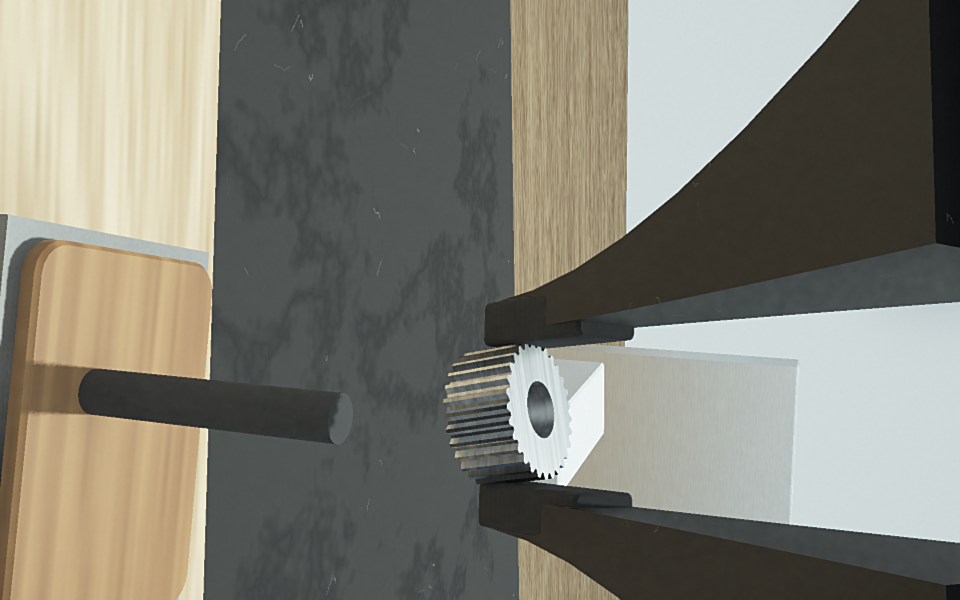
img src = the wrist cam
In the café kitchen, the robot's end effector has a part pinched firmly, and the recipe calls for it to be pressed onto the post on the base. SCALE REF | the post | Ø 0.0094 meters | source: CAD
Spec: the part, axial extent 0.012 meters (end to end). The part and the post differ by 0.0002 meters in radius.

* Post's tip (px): (340, 418)
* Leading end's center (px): (480, 418)
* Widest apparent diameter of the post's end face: 52 px
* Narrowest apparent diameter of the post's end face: 24 px
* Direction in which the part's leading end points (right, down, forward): [-0.85, 0.19, 0.49]
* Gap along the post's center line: 25.7 mm
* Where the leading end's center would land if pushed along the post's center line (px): (350, 404)
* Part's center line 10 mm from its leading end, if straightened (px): (534, 424)
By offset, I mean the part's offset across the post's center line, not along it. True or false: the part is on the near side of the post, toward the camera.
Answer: False
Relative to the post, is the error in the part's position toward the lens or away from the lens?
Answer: Away from the lens
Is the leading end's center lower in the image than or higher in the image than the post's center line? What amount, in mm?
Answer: 2.7 mm higher
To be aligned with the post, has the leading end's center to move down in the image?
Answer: Yes
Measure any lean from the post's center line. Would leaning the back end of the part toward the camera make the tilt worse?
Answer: Yes
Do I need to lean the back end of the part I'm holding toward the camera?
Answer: No.
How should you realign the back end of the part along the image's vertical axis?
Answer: Tilt it down
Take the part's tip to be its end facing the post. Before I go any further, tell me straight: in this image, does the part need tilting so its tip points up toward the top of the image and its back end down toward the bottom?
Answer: Yes
